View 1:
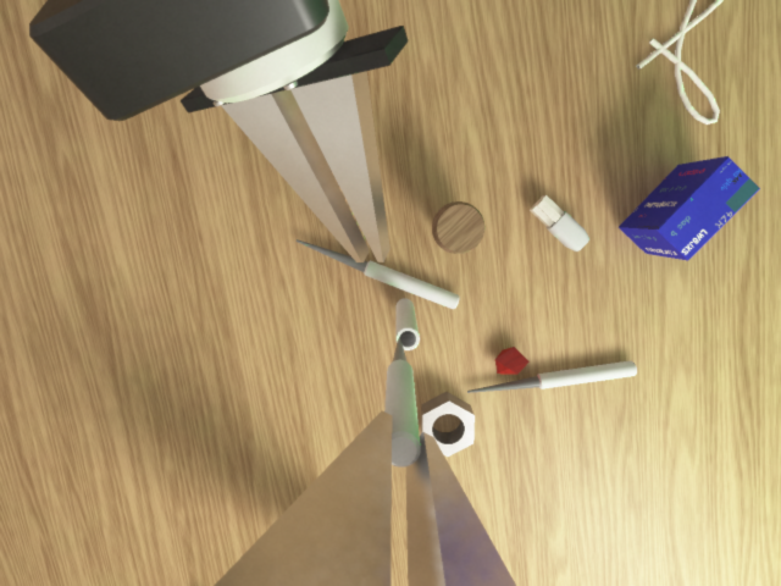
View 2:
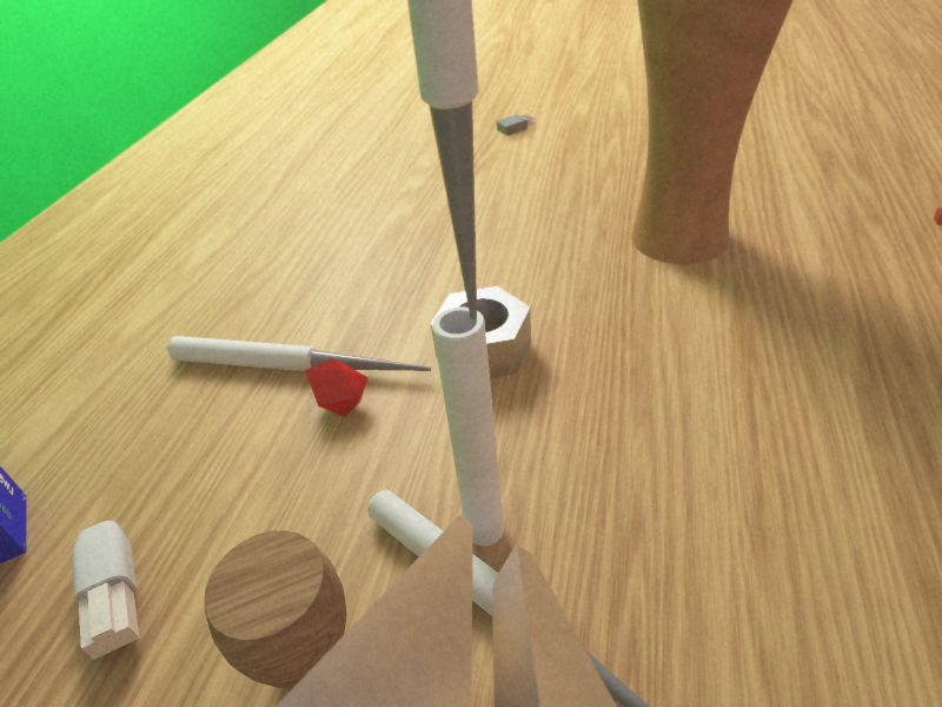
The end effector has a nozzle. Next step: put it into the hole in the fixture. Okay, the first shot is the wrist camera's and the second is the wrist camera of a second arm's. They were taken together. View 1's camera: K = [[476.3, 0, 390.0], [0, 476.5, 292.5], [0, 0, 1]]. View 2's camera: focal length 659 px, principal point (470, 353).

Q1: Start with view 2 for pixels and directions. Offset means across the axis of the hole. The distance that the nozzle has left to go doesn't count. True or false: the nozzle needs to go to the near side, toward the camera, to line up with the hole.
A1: False
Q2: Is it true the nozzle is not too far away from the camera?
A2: Yes
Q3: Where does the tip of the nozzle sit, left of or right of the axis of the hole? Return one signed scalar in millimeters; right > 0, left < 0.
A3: 3
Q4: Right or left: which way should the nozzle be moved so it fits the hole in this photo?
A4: left
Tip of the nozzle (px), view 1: (399, 339)
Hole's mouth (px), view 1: (407, 339)
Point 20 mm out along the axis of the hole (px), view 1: (408, 351)
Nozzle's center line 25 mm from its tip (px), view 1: (399, 355)
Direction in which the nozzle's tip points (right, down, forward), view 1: [0.01, -0.16, 0.99]
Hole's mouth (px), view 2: (458, 321)
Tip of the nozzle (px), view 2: (473, 316)
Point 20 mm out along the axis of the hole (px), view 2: (447, 241)
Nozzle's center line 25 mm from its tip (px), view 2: (462, 210)
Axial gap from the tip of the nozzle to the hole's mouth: 2 mm
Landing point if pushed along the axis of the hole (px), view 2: (474, 326)
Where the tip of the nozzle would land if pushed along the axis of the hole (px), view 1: (399, 338)
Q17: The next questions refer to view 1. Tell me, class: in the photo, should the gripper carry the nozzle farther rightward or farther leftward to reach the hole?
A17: It should carry it farther rightward.
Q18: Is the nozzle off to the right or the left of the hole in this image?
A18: The left
